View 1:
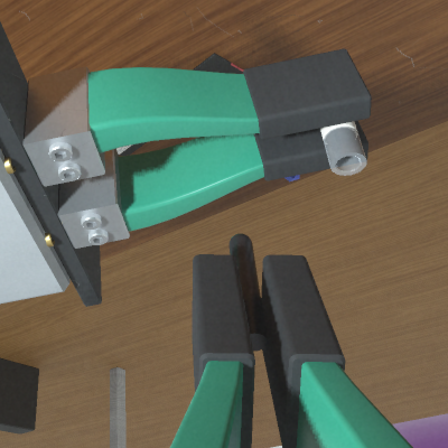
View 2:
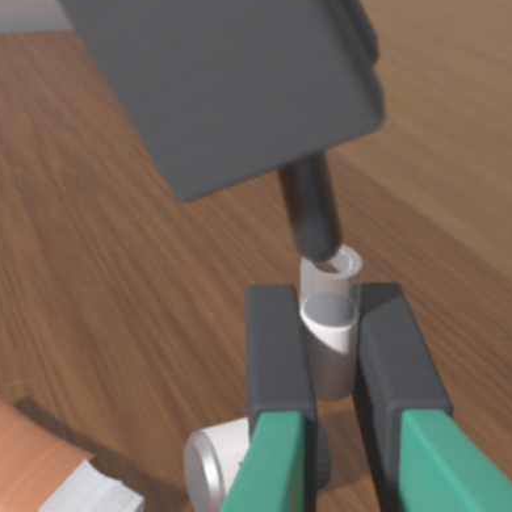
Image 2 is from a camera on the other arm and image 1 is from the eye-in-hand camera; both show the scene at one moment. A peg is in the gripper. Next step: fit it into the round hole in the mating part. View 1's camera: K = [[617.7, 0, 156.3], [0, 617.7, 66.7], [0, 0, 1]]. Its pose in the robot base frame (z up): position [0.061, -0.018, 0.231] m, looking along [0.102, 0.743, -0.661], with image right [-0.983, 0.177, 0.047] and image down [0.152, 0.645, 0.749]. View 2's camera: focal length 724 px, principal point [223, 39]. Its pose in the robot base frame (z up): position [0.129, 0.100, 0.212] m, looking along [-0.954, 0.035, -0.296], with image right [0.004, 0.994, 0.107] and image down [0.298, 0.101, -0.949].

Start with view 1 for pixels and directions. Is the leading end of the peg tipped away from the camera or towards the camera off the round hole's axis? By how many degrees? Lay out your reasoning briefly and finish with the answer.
Leading end at [239, 237]
20 mm back along its center line: [249, 310]
If it were straight, that would be at [249, 322]
The difference has a component of 9.9 px towards the camera
At about 2.42 px/mm, that's 9.9 / 2.42 = 4.1 mm
Its tail end leans asin(4.1 / 20) = 12° that way, so its leading end points away from the camera
So: away, 12°
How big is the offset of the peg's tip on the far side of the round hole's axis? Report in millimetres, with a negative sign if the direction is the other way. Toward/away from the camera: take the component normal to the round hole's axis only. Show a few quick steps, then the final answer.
View 1: leading end at [239, 237], round hole at [348, 164]
View 2: leading end at [322, 257], round hole at [331, 260]
Let g be the gap along the axis, d the offset away from view 1's camera, and s the offset to the right in view 1
s ≈ -28.8 mm
In view 1 it looks 10.4 mm out along the axis: 0.8 g + 0.6 d + 0.07 s = 10.4
In view 2 it looks -1.0 mm across the axis (right is positive): 0.97 d - 0.25 s = -1.0
Solving: g = 21.9 mm, d = -8.5 mm
So: -8.5
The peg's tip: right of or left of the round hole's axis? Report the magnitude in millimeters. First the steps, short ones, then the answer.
Leading end at [239, 237], round hole at [348, 164]
Gap along the axis ≈ 21.8 mm
Pushed straight in, it lands at [231, 162]
Its miss has a component of 114.6 px left
Scale that way ≈ 3.98 px/mm
Offset = 114.6 / 3.98 = 28.8 mm
So: left, 28.8 mm
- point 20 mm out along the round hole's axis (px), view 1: [368, 232]
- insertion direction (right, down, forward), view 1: [0.00, -0.67, 0.75]
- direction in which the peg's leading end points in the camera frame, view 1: [0.02, -0.50, 0.87]
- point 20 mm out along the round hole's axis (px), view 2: [335, 144]
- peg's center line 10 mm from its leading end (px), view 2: [304, 175]
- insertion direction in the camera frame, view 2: [0.02, 0.95, 0.32]
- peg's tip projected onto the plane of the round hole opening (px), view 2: [316, 415]
